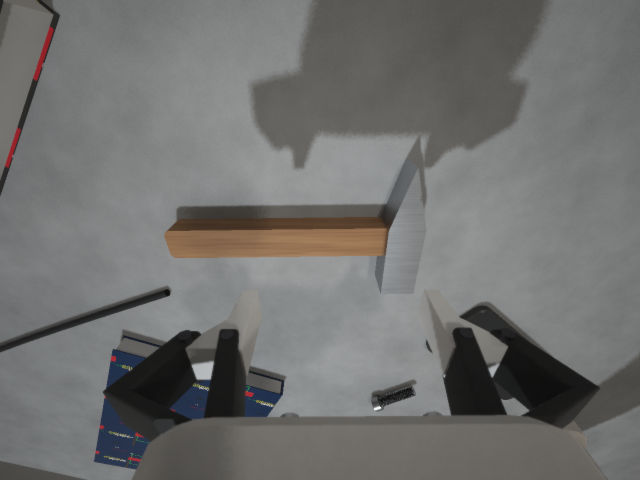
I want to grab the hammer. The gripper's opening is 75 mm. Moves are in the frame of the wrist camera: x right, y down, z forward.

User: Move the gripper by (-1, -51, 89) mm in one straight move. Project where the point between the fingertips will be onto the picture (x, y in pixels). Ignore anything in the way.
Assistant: (331, 213)

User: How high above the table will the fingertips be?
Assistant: -17 mm

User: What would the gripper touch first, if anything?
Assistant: The hammer

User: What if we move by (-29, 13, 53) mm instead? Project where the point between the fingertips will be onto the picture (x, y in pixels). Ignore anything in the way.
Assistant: (290, 305)
